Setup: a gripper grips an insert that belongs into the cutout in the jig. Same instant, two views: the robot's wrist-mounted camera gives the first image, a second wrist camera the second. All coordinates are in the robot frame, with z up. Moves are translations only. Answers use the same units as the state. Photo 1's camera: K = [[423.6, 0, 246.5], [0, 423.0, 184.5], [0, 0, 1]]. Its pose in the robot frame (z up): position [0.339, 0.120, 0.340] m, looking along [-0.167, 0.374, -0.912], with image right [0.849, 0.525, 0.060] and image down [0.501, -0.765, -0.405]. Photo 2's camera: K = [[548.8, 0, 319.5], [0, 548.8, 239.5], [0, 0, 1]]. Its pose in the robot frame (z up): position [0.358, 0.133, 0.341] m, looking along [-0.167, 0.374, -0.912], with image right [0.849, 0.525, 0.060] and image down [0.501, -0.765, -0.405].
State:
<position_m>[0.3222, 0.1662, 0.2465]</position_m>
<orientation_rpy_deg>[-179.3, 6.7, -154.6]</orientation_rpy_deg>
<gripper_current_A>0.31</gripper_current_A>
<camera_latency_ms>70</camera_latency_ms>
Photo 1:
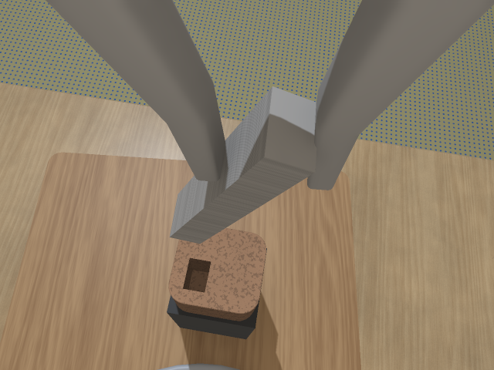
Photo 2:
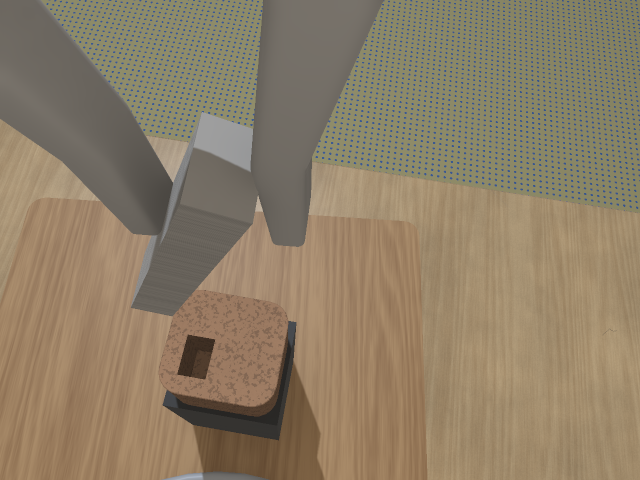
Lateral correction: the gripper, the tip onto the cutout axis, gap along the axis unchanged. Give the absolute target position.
[0.3236, 0.1629, 0.2465]
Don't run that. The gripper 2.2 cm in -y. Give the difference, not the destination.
[0.0000, -0.0220, 0.0000]
